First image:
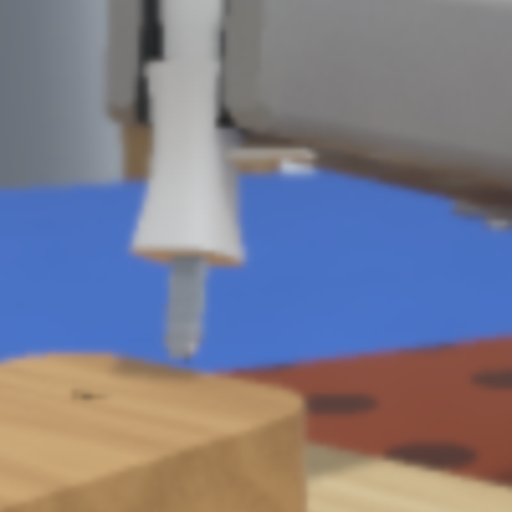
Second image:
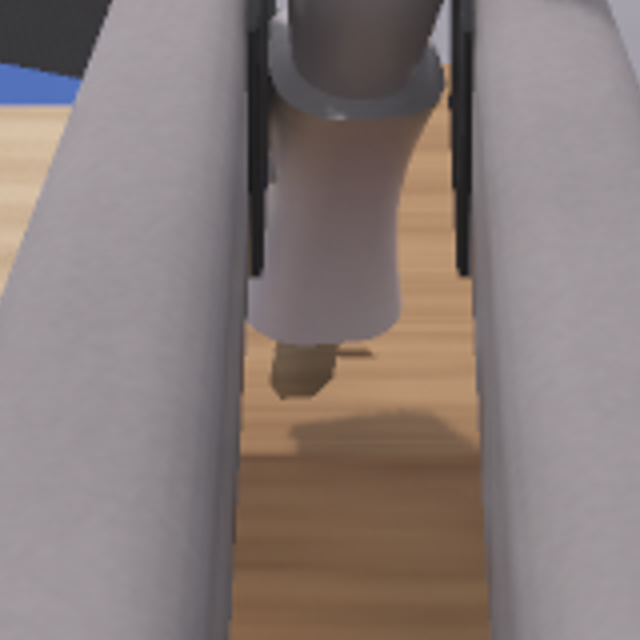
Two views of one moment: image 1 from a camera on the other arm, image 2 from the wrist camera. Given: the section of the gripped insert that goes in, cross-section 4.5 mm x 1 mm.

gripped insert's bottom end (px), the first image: (179,359)
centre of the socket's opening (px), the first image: (88,395)
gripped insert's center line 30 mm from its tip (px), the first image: (201,87)
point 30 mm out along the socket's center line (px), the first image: (67,102)
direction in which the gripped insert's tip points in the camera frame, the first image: [-0.07, 0.99, -0.07]
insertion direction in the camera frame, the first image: [0.01, 0.96, 0.27]
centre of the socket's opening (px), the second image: (342,352)
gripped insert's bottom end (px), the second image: (296,395)
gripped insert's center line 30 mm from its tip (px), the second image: (351,74)
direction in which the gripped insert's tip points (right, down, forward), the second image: [-0.13, 0.81, 0.57]
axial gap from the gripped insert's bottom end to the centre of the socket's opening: 2 mm
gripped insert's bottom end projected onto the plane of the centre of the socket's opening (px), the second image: (297,424)
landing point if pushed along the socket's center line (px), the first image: (180,379)

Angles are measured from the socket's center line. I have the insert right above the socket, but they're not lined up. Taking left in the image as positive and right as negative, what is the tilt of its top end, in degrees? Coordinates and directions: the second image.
-7°

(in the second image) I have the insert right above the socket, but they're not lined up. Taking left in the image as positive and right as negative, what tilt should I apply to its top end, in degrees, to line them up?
7°

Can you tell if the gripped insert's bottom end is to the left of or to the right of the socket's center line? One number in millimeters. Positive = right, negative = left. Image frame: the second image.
-3

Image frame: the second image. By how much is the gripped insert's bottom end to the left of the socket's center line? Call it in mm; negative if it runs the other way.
3

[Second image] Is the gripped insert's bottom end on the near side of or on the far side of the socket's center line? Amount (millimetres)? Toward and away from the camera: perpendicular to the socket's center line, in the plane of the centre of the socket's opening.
near side, 10 mm

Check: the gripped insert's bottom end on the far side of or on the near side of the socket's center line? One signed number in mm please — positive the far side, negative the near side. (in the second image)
-10

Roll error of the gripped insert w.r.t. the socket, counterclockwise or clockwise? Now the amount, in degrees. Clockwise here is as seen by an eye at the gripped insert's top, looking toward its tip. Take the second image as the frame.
Can't tell exactly from this view: somewhere between 2° counterclockwise and 31° counterclockwise. A closer look or another angle would help.

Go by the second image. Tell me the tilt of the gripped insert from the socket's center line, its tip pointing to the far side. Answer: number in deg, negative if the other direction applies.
19

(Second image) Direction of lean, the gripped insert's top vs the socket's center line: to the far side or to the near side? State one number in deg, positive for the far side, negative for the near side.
-19

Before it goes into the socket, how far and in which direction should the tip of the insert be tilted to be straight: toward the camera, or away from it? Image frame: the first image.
18° away from the camera

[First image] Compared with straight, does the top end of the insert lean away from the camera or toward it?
away
